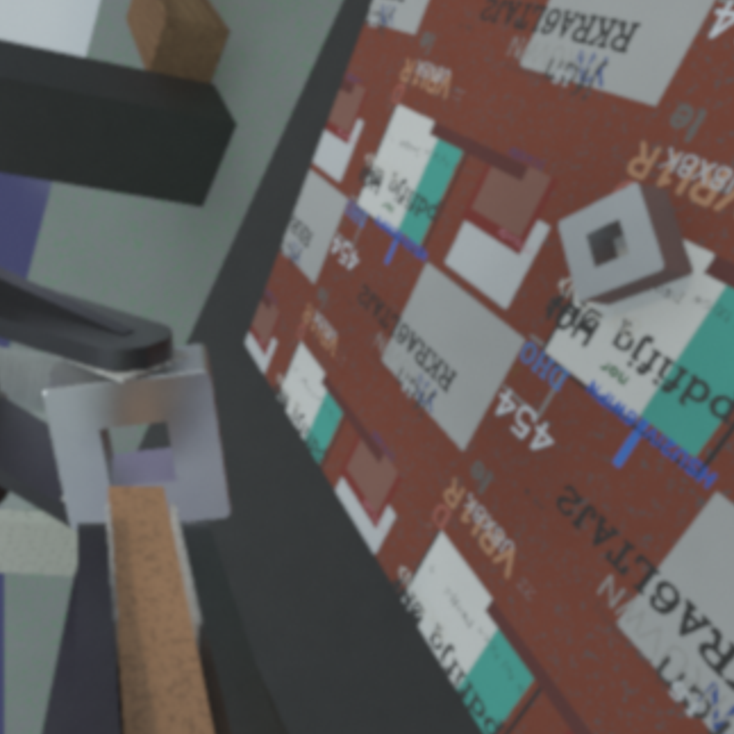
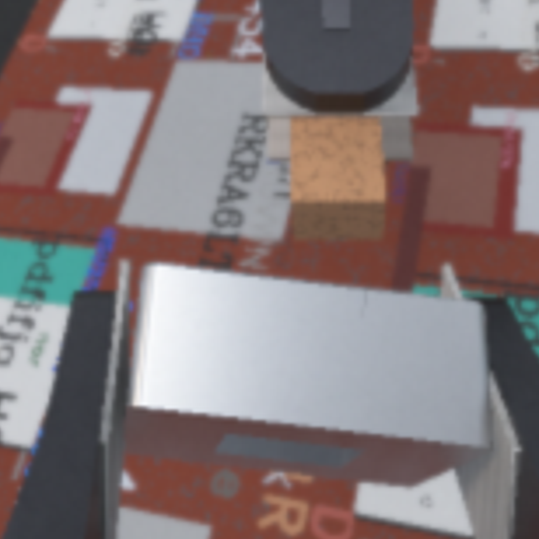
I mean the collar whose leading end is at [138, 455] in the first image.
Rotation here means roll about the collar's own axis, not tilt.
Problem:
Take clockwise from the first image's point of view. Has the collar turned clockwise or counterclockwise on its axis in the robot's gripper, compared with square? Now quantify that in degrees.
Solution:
Counterclockwise, 3.8°
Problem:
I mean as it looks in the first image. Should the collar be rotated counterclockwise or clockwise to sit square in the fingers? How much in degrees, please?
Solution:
Clockwise, 3.8°
